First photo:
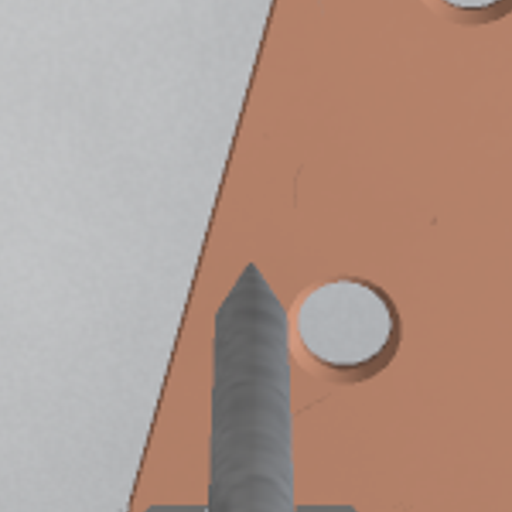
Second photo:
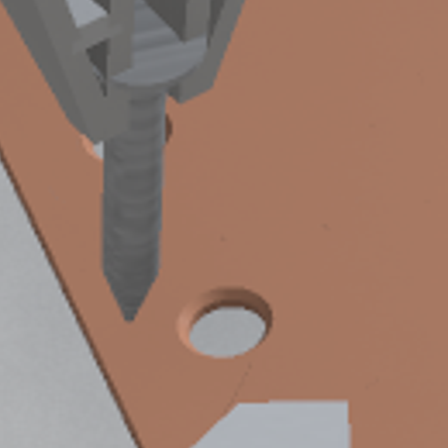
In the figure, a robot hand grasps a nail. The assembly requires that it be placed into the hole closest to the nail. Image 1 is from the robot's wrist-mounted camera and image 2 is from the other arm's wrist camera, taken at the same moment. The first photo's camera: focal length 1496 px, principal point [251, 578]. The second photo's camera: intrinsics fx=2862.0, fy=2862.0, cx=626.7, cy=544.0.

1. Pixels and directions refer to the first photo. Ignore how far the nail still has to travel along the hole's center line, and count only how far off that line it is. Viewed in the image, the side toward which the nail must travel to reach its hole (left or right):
Right

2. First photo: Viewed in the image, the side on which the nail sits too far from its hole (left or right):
Left

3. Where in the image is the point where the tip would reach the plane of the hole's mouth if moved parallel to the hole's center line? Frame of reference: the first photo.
[252, 262]

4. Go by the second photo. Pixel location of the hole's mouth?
[225, 322]

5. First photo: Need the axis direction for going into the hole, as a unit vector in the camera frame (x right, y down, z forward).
[0.10, -0.52, 0.85]

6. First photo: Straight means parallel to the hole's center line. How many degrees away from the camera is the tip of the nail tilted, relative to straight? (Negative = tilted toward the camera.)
-9°

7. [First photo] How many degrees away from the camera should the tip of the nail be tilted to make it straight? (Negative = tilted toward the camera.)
9°

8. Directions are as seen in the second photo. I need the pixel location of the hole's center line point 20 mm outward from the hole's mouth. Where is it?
[199, 189]

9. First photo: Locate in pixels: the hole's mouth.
[343, 330]

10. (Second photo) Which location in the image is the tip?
[129, 319]

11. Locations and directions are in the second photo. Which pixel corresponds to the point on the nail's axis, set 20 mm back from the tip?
[132, 197]

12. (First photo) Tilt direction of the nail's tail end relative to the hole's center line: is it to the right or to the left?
Right

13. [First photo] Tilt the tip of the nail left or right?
Right

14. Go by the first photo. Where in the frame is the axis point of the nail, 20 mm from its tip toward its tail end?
[251, 399]

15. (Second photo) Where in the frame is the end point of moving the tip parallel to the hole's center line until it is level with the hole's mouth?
[131, 329]

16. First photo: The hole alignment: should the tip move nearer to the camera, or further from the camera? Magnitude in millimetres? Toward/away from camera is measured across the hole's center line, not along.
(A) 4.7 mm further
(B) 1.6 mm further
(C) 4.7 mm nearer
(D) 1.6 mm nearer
A

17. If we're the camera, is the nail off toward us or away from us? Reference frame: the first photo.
toward us

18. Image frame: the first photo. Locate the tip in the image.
[251, 268]

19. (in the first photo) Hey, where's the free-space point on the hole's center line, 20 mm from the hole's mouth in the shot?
[331, 428]

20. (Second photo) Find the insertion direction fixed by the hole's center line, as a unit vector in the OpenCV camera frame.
[0.02, 0.61, 0.79]
